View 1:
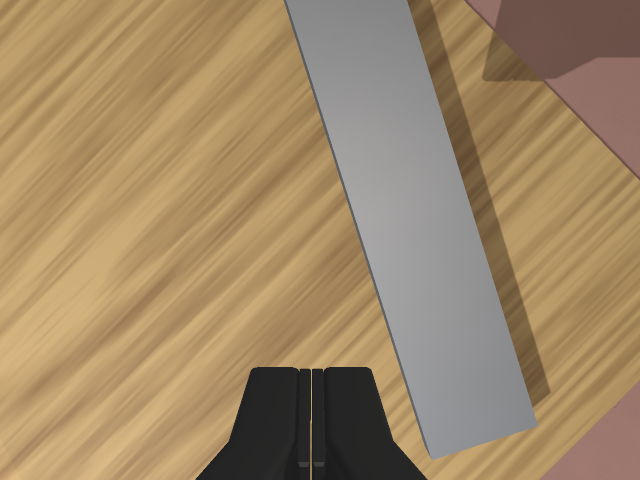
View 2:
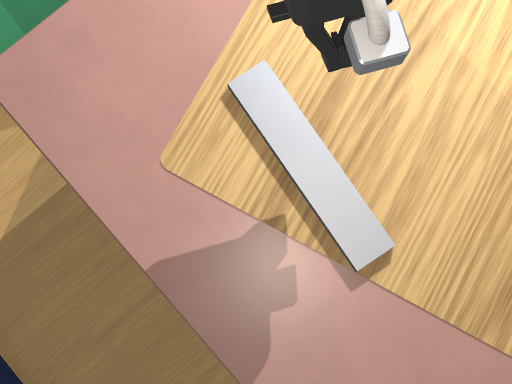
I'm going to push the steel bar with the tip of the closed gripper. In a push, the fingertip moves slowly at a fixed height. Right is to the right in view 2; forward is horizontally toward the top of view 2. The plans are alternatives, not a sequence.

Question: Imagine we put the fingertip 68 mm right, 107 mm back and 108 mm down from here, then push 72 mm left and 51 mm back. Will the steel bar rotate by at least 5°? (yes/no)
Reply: yes

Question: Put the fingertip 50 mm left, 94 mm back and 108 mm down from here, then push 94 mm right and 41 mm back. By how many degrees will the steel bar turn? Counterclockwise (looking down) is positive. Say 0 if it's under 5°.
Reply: 18

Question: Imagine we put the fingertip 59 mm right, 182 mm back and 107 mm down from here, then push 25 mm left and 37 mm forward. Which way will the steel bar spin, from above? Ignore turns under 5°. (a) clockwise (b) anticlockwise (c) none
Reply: c

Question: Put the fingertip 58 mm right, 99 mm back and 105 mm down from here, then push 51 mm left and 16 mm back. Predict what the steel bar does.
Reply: It slides, and turns clockwise by about 20° (seen from above).

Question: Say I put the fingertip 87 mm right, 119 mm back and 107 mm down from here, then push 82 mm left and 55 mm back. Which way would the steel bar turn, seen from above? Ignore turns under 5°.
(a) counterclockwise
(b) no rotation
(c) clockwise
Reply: c

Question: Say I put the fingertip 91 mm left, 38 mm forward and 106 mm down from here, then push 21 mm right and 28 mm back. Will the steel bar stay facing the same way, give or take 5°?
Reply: Yes.
